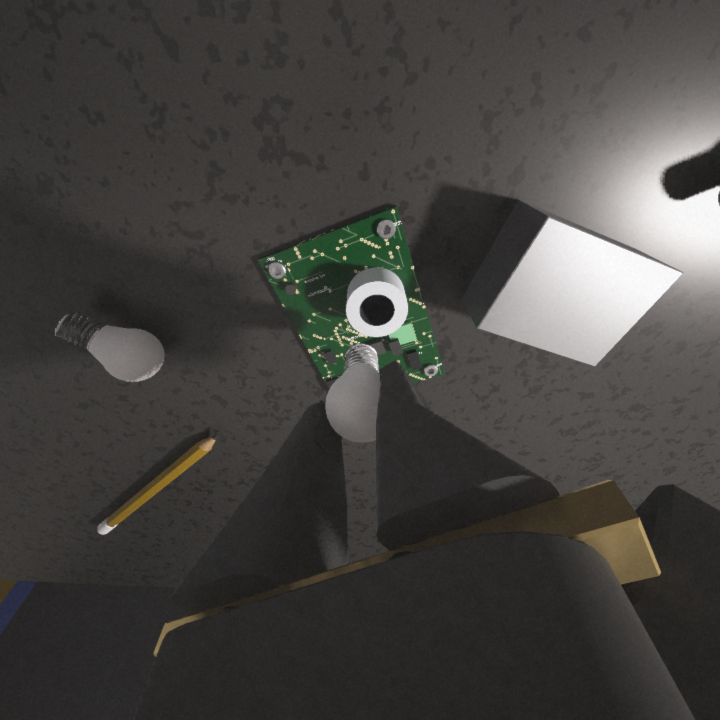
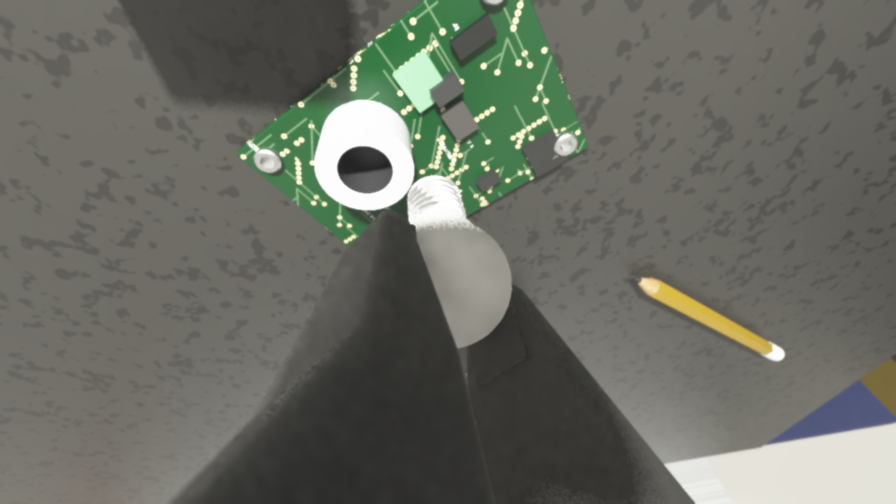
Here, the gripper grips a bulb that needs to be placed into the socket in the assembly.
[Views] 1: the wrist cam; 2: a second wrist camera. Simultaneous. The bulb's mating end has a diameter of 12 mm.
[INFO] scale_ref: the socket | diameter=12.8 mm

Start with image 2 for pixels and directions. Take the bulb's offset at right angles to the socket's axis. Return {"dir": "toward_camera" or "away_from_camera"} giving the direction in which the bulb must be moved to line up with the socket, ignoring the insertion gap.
{"dir": "toward_camera"}

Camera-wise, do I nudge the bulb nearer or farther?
nearer

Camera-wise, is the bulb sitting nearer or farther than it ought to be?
farther

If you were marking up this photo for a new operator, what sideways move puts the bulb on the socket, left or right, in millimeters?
Left, 15.1 mm

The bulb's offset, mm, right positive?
15.1 mm
